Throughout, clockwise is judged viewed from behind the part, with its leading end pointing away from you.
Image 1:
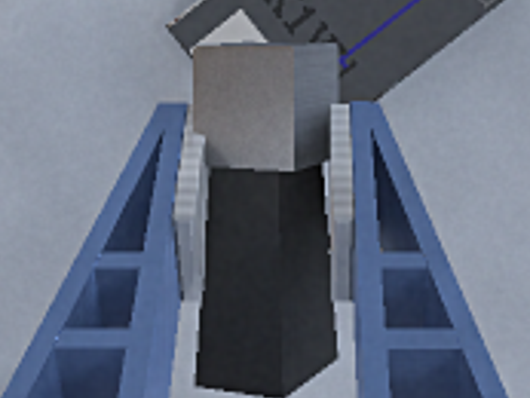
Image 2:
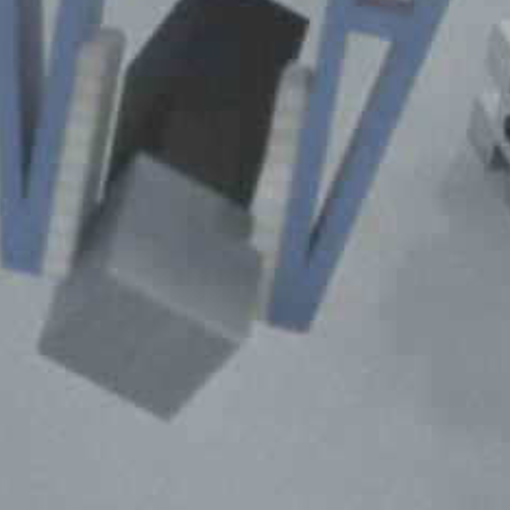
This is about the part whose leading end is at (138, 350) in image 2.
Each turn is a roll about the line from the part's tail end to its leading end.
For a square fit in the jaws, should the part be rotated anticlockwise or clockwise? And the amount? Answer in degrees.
23.6° clockwise
